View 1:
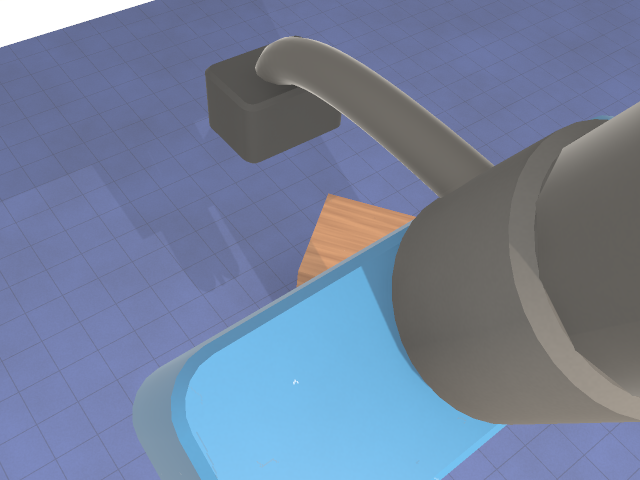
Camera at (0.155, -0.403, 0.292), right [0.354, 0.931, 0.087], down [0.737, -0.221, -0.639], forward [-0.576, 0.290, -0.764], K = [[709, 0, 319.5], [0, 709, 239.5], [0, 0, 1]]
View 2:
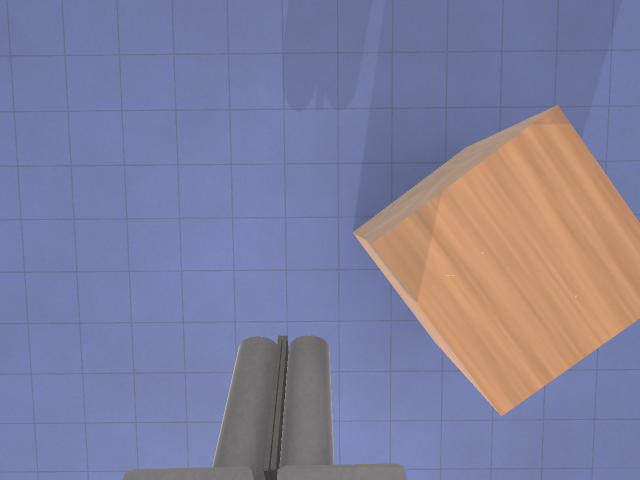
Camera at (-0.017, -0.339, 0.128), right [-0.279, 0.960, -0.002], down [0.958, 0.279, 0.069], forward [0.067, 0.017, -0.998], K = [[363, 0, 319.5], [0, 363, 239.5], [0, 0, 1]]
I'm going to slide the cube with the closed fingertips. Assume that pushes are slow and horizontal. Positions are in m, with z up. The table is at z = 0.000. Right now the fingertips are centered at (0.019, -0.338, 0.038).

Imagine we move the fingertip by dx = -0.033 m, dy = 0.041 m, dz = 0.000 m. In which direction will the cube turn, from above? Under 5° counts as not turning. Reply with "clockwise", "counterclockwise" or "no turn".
no turn

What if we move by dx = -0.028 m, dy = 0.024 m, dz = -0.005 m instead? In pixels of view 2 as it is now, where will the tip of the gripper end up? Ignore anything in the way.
(405, 272)

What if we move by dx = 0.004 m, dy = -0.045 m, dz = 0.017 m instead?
(63, 344)
